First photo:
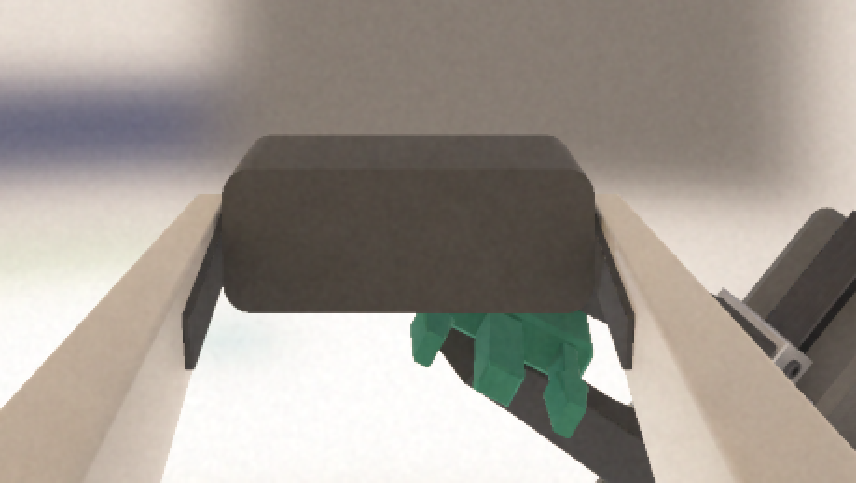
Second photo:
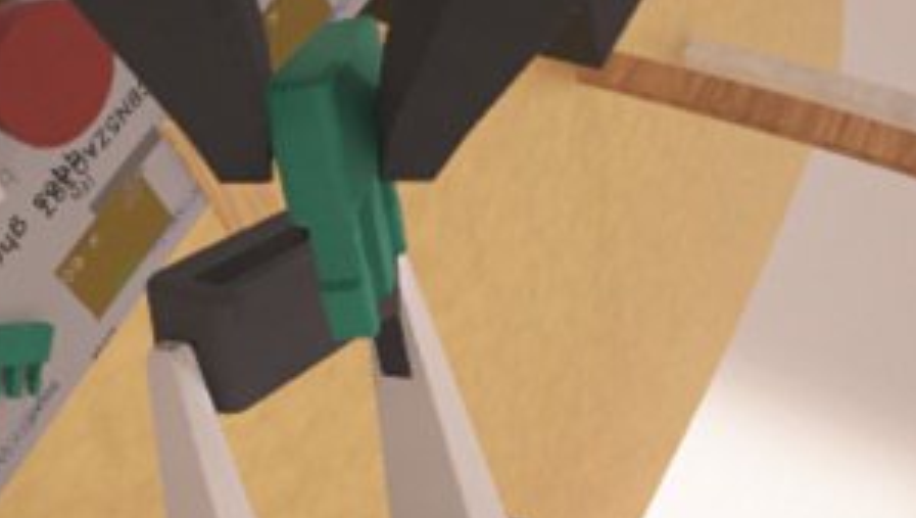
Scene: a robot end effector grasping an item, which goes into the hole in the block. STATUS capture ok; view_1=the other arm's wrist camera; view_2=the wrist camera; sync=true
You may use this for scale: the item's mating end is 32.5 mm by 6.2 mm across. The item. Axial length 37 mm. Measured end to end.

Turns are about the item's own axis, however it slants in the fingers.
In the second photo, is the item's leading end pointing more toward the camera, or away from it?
Away

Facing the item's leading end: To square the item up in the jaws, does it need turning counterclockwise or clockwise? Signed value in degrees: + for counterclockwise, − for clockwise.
-13

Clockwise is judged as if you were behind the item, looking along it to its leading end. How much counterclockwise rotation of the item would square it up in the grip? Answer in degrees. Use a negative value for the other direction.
13

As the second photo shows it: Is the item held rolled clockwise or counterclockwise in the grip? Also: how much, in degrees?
Clockwise, 13 deg

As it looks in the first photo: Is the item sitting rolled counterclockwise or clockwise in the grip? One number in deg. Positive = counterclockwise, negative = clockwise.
13
